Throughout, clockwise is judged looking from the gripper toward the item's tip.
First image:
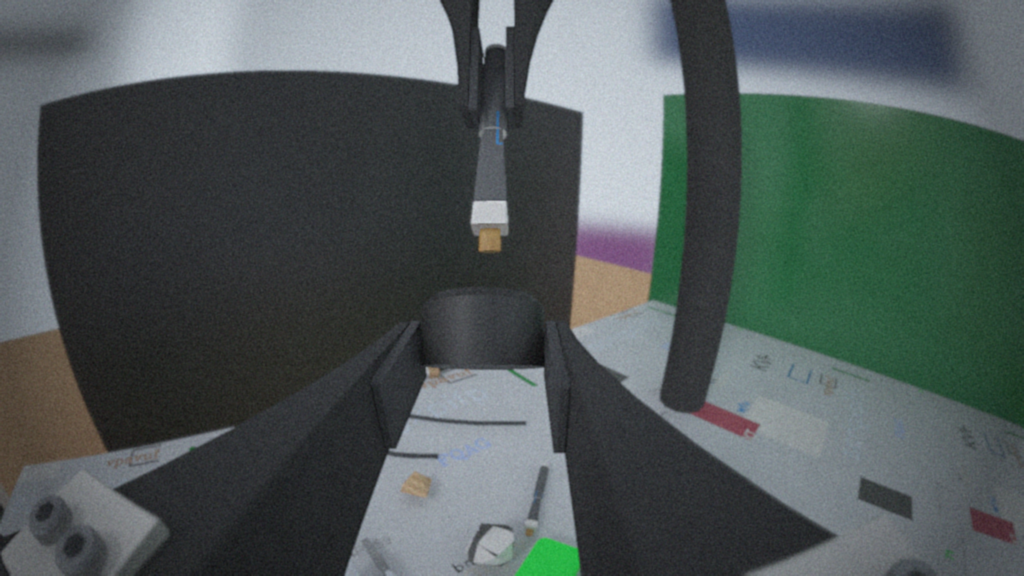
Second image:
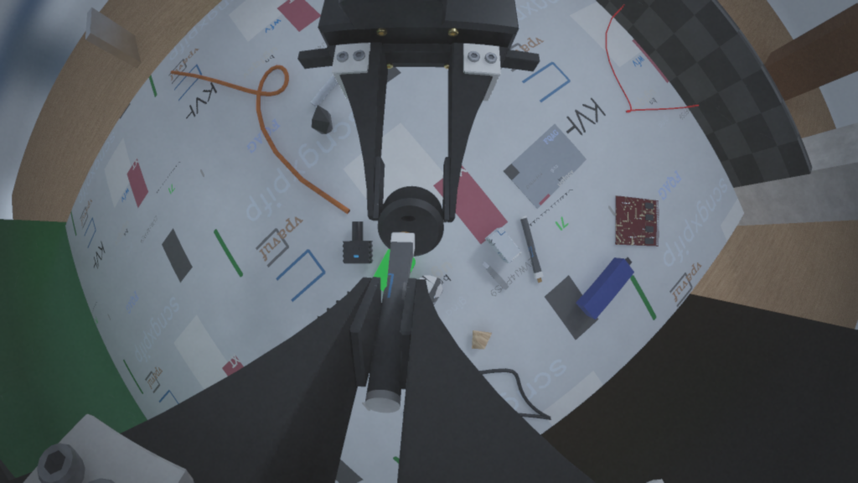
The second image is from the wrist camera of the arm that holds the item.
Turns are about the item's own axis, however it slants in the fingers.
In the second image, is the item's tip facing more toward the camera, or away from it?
Away
